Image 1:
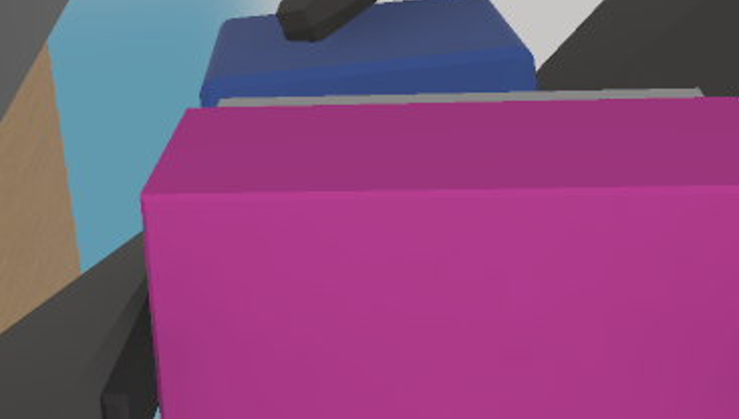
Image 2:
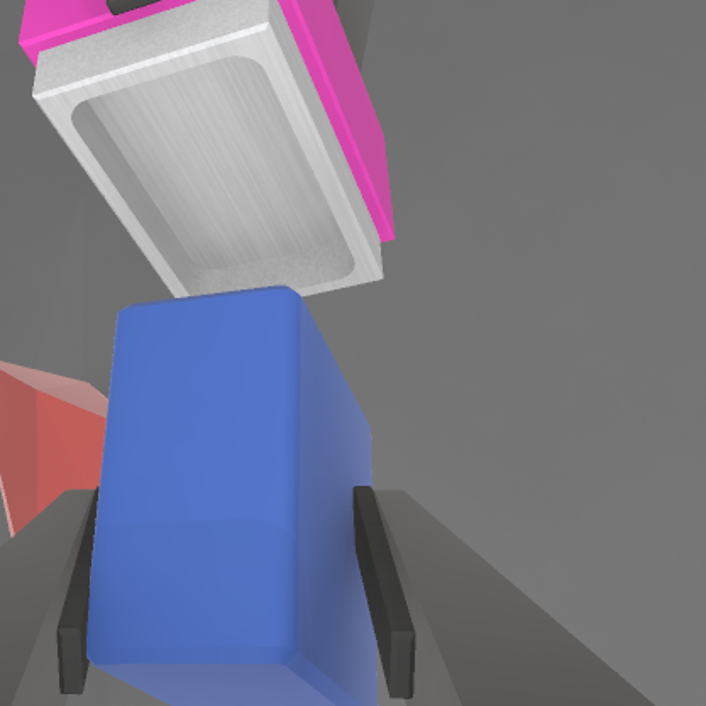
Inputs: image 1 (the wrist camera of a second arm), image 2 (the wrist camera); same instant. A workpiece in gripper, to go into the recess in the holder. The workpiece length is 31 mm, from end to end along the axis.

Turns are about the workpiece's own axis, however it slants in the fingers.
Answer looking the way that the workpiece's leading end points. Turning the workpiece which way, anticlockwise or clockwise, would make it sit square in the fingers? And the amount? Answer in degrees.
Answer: Clockwise, 18°
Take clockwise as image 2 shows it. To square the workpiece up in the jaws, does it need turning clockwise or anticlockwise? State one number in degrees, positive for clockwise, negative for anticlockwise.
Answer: 18
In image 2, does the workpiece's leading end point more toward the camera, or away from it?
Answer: Away
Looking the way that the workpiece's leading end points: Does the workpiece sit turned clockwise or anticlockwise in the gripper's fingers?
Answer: Anticlockwise
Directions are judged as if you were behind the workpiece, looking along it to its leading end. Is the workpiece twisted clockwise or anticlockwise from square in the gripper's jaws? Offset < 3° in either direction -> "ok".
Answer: Anticlockwise
